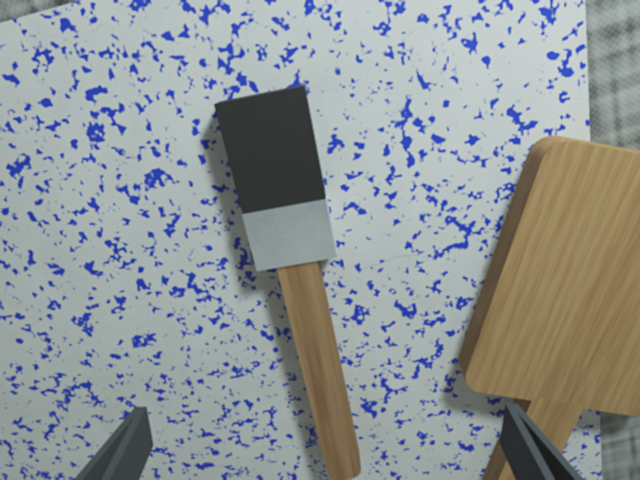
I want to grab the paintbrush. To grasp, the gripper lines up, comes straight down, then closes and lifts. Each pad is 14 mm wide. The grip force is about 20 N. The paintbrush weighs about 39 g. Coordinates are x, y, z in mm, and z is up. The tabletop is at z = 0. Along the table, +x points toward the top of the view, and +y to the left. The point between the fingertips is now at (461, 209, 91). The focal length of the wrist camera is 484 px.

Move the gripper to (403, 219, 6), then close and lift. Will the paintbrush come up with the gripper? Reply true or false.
true

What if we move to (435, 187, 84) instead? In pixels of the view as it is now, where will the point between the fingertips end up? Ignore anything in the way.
(395, 474)

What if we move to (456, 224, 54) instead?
(284, 365)

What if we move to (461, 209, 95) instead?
(325, 435)

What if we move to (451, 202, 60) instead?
(346, 386)

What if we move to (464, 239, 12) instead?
(257, 292)
